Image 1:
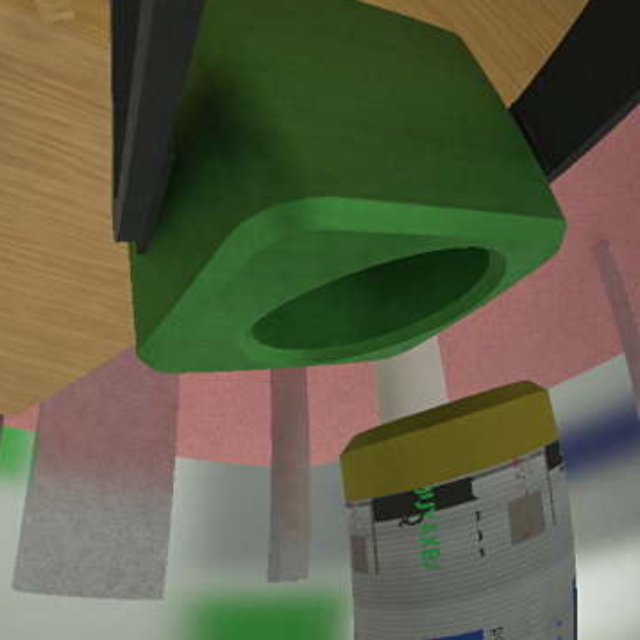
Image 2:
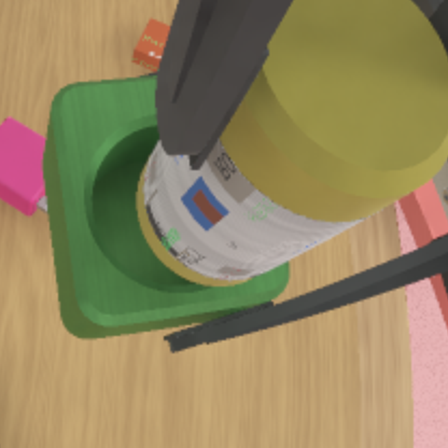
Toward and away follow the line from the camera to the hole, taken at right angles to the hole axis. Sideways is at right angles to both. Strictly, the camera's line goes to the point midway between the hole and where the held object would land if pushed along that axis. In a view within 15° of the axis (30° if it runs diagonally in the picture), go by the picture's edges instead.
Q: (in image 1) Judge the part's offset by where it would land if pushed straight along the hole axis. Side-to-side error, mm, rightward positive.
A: 5.5 mm

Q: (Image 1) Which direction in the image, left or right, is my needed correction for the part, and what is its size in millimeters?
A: Left, 5.5 mm
